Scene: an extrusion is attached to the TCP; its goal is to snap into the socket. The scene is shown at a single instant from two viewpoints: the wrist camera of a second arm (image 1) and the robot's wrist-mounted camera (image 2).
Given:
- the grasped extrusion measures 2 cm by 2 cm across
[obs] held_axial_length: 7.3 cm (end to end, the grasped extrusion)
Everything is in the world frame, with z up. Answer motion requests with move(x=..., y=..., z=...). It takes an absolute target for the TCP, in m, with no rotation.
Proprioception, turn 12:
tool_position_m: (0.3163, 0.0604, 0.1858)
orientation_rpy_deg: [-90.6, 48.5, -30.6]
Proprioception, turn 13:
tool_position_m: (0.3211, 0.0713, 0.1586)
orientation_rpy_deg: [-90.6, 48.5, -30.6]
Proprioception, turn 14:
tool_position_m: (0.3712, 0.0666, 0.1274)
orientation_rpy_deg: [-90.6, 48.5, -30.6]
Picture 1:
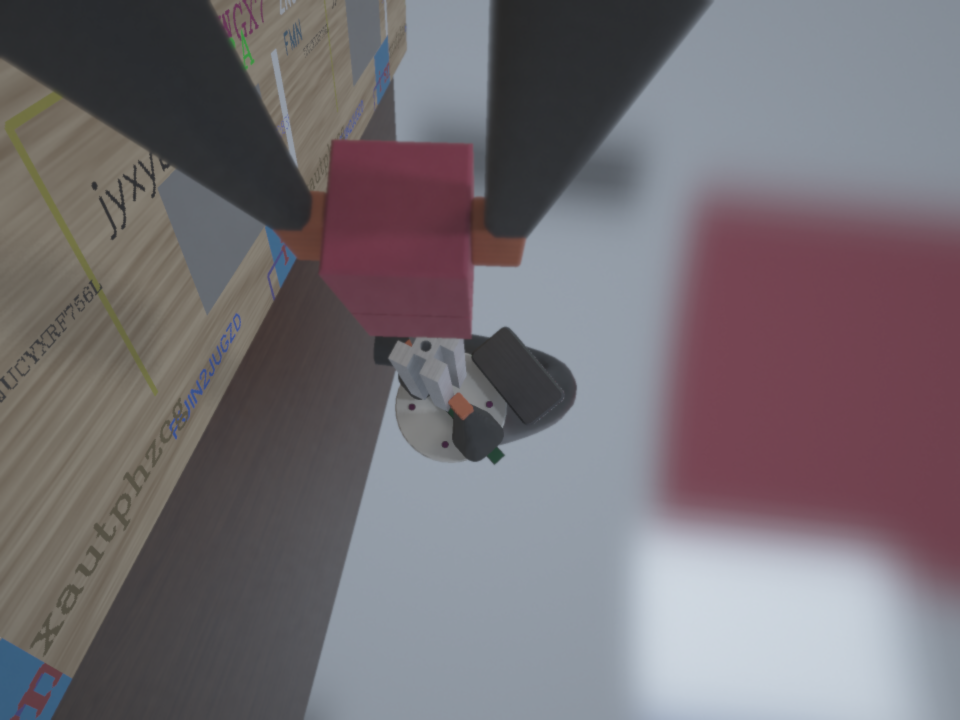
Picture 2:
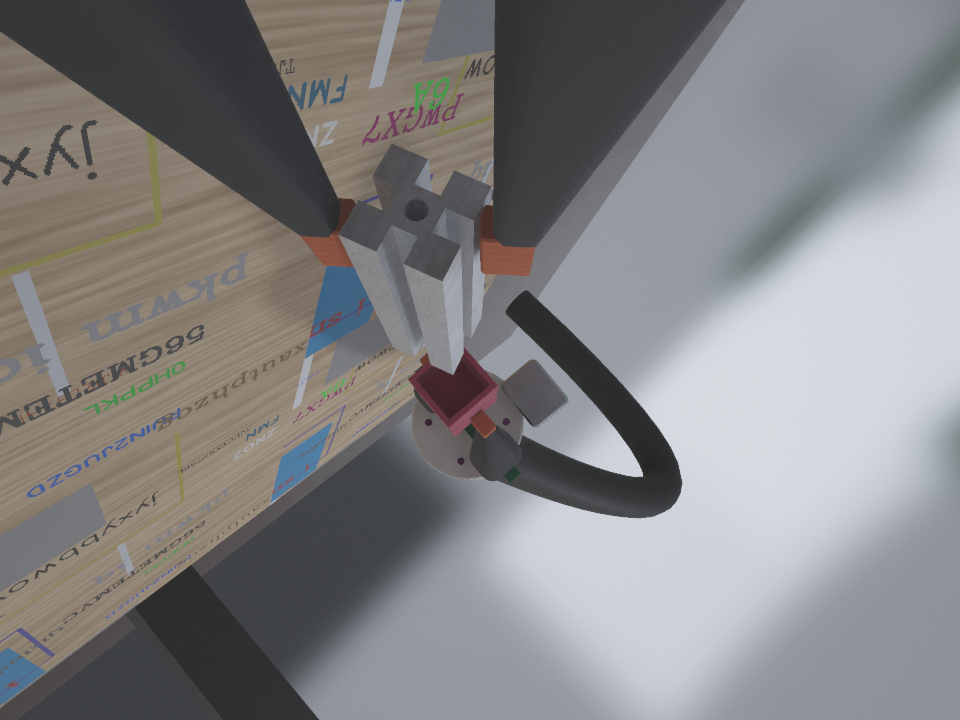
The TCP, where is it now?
(0.3712, 0.0666, 0.1274)
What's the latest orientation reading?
[-90.6, 48.5, -30.6]
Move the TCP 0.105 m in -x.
move(x=0.2662, y=0.0666, z=0.1274)
